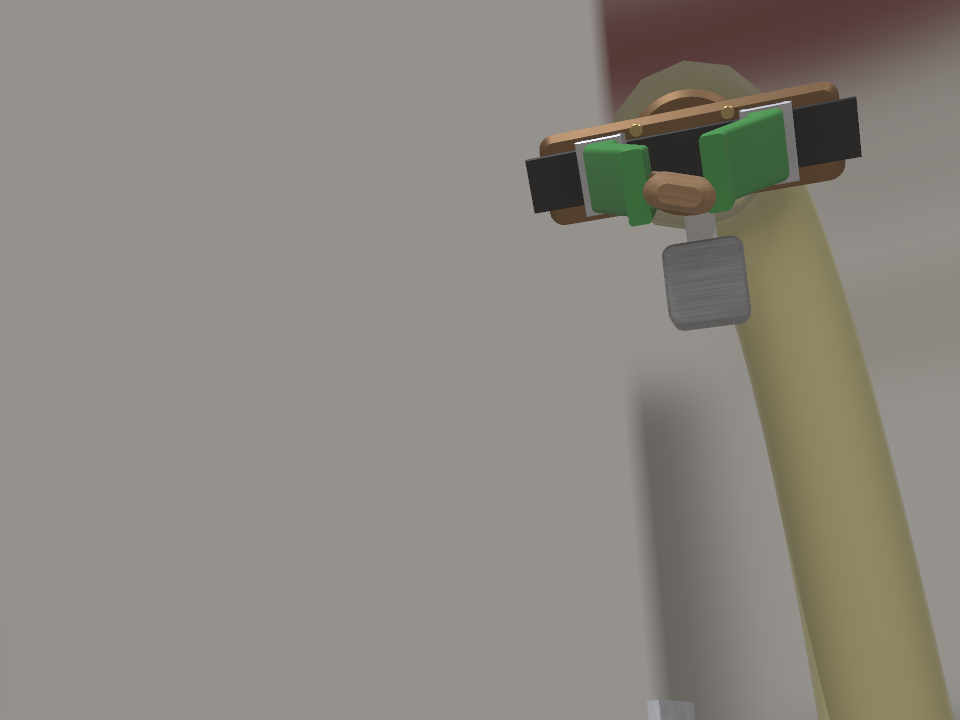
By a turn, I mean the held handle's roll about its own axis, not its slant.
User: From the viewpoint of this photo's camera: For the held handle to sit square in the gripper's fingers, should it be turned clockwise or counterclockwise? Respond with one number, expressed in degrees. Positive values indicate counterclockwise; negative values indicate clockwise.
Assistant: 19
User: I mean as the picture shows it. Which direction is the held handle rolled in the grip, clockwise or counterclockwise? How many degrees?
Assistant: 19 degrees clockwise
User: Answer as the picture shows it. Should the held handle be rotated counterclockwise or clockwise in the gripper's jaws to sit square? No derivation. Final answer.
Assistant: counterclockwise
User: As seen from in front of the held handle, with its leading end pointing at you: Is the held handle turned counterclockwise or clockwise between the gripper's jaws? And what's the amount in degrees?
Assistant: 19 degrees clockwise
